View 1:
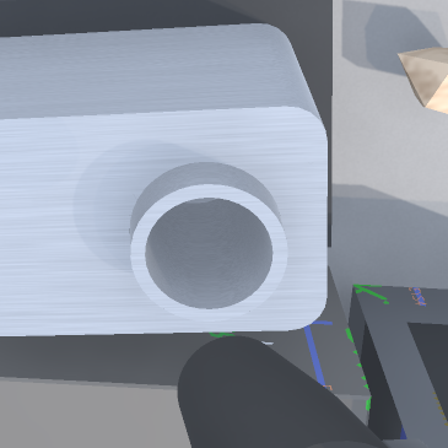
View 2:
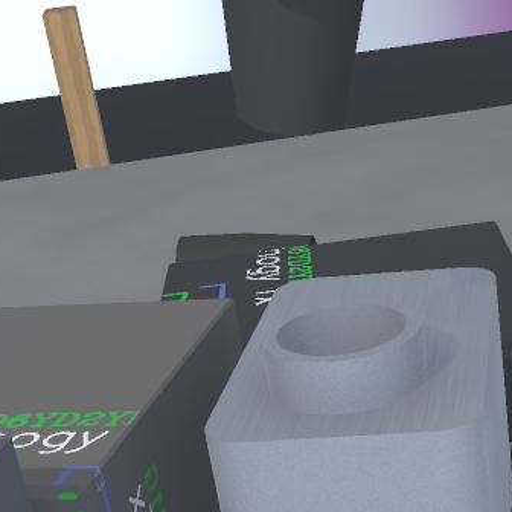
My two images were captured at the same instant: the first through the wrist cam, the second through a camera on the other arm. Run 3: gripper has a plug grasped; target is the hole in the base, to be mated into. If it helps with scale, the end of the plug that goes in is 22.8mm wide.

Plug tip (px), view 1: (232, 389)
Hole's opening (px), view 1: (208, 254)
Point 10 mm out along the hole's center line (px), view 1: (212, 281)
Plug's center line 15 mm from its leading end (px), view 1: (261, 429)
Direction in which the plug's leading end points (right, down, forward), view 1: [-0.06, -0.14, 0.99]
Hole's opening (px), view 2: (341, 329)
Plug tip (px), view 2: (291, 111)
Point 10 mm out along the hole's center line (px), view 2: (333, 275)
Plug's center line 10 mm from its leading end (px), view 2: (291, 52)
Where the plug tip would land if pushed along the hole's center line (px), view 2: (324, 332)
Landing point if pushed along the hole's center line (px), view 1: (214, 268)

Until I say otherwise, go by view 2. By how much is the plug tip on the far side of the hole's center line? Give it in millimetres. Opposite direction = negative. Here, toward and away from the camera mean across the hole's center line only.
-0.5

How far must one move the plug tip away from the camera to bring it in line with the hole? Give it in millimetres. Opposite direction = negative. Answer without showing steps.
0.5

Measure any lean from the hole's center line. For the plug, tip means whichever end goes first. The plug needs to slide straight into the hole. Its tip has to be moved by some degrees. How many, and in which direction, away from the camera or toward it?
14 degrees, toward the camera.

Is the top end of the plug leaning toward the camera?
Yes

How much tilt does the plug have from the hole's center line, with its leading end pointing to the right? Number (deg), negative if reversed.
-9

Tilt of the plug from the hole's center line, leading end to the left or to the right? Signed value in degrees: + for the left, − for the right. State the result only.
9

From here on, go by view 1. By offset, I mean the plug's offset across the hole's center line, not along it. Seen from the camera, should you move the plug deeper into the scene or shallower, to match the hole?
Shallower

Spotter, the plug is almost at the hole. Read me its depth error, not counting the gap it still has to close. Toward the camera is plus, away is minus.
-3.0 mm

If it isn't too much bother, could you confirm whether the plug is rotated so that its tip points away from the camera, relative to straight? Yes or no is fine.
Yes

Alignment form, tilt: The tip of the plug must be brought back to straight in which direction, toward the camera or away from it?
The tip must be brought back 10° toward the camera.
